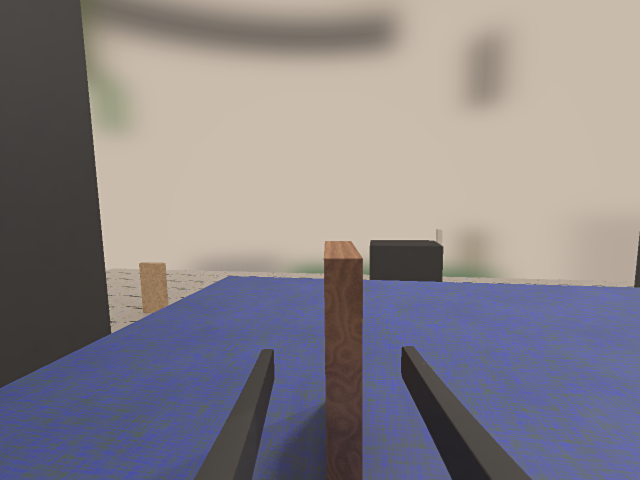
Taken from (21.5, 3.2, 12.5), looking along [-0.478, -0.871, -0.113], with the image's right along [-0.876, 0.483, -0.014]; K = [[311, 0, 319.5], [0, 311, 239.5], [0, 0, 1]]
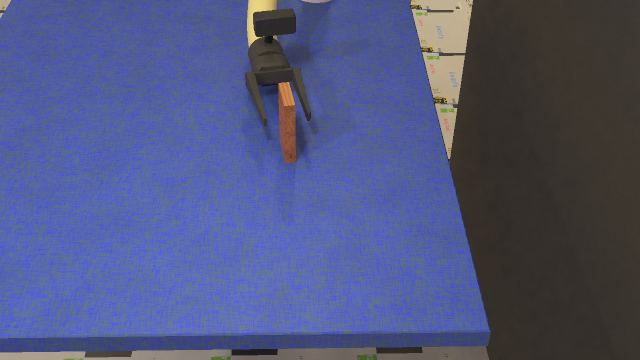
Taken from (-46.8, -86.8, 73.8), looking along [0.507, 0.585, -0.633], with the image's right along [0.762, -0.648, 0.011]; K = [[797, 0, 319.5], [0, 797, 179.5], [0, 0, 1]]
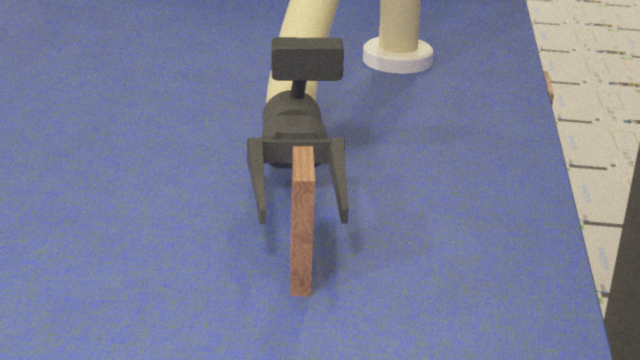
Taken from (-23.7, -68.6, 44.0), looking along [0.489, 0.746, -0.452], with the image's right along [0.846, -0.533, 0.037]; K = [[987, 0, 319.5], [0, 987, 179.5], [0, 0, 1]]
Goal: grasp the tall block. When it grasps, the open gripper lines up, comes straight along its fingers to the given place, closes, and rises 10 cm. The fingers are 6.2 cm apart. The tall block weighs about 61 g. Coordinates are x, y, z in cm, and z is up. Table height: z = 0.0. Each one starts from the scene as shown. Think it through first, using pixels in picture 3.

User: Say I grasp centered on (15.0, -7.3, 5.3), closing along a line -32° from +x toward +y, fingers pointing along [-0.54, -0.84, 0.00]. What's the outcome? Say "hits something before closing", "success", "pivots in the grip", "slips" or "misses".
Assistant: Open fingertips: (266, 198) and (341, 201)
Their height above the table: 5.3 cm
Way in: clear.
Between the pads: nothing. They close 0.3 cm short of it.
Answer: misses

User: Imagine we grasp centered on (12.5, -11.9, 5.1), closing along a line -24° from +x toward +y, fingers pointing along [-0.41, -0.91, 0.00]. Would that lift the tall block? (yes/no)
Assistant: Open fingertips: (268, 234) and (347, 231)
Their height above the table: 5.1 cm
Way in: clear.
The fingers overlap it by 5.1 cm from their tips.
Width at the pads: 1.6 cm
Once gripped, the pads press on it head-on.
Weight: about 61 g
Center of mass: (301, 221)
The pads can hold that.
Answer: yes

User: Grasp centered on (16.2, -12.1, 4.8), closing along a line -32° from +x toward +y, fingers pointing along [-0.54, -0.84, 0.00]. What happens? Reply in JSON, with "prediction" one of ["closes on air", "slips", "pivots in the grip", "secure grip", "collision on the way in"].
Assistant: Open fingertips: (309, 225) and (386, 227)
Their height above the table: 4.8 cm
Way in: a finger hits the tall block at (309, 213).
Answer: {"prediction": "collision on the way in"}

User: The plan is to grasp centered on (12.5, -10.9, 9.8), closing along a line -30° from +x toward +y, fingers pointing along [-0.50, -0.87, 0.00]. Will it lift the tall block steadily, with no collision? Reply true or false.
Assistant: Open fingertips: (263, 174) and (343, 175)
Their height above the table: 9.8 cm
Way in: clear.
The fingers overlap it by 4.1 cm from their tips.
Width at the pads: 1.5 cm
Once gripped, the pads press on it head-on.
Weight: about 61 g
Center of mass: (301, 221)
The pads can hold that.
Answer: true

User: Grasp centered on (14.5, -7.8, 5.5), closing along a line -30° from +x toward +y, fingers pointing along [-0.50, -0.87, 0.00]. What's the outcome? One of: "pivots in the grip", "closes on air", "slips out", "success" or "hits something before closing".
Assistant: Open fingertips: (265, 201) and (340, 202)
Their height above the table: 5.5 cm
Way in: clear.
The fingers overlap it by 0.4 cm from their tips.
Width at the pads: 1.5 cm
Once gripped, the pads press on it head-on.
Weight: about 61 g
Center of mass: (301, 221)
The pads can hold that.
Answer: success

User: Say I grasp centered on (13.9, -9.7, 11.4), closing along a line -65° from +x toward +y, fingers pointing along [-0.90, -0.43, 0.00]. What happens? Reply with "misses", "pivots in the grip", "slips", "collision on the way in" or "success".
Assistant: Open fingertips: (278, 136) and (344, 156)
Their height above the table: 11.4 cm
Way in: clear.
Between the pads: nothing. They close 0.3 cm to the side of it.
Answer: misses

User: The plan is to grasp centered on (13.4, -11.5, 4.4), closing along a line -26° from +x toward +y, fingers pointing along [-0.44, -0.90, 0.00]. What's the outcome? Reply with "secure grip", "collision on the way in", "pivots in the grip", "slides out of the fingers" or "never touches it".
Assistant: Open fingertips: (275, 237) and (353, 235)
Their height above the table: 4.4 cm
Way in: clear.
The fingers overlap it by 4.3 cm from their tips.
Width at the pads: 1.6 cm
Once gripped, the pads press on it head-on.
Weight: about 61 g
Center of mass: (301, 221)
The pads can hold that.
Answer: secure grip

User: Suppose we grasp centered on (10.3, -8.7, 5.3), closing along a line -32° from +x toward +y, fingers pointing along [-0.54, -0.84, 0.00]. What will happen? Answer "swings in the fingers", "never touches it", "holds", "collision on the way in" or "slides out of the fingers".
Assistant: Open fingertips: (224, 219) and (301, 221)
Their height above the table: 5.3 cm
Way in: a finger hits the tall block at (307, 208).
Answer: collision on the way in
